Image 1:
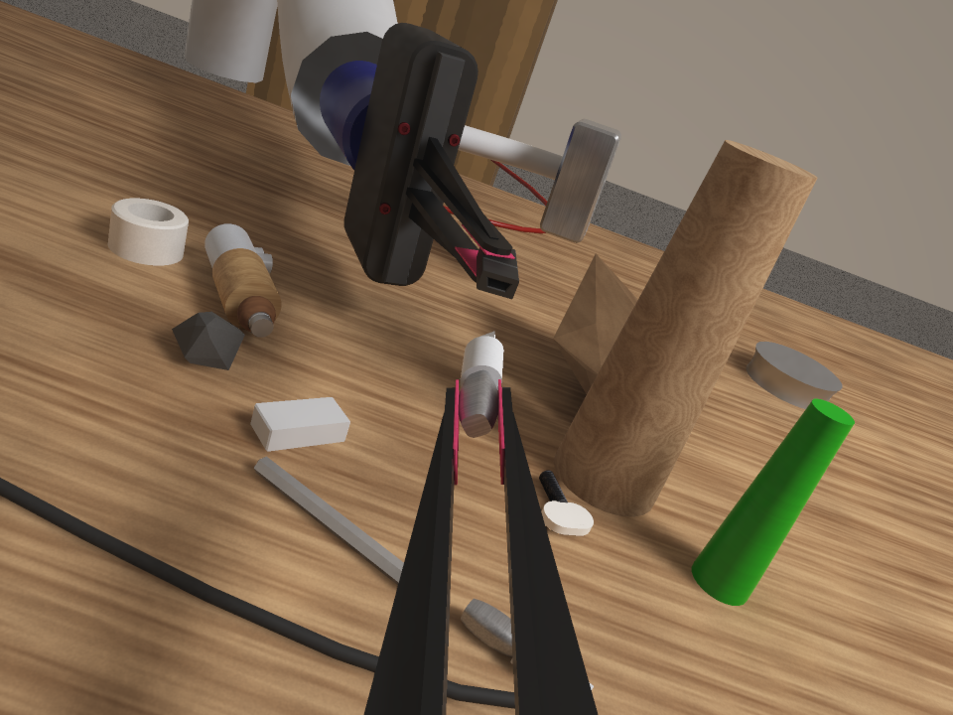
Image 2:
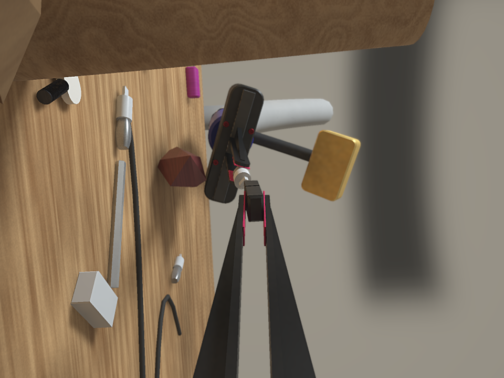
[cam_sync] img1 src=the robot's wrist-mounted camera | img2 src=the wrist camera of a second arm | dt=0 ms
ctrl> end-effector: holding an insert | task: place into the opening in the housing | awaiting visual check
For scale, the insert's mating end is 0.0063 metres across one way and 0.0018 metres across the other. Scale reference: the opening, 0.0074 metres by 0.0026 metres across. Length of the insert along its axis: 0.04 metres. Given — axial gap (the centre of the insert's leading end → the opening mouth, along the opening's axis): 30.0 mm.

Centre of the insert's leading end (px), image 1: (485, 337)
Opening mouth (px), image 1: (497, 285)
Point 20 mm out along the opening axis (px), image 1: (499, 317)
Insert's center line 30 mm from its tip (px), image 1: (478, 400)
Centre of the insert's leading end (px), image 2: (243, 183)
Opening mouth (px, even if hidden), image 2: (251, 192)
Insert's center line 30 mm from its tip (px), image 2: (240, 173)
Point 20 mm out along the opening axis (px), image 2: (248, 181)
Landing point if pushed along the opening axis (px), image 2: (247, 200)
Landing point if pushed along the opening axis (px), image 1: (484, 286)
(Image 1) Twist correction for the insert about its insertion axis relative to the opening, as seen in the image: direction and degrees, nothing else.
clockwise 42°
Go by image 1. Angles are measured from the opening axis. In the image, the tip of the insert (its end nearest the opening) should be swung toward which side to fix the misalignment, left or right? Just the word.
left
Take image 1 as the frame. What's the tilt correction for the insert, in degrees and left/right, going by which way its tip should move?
4° left
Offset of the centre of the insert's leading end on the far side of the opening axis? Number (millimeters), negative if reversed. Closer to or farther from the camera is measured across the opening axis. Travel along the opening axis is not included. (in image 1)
0.4
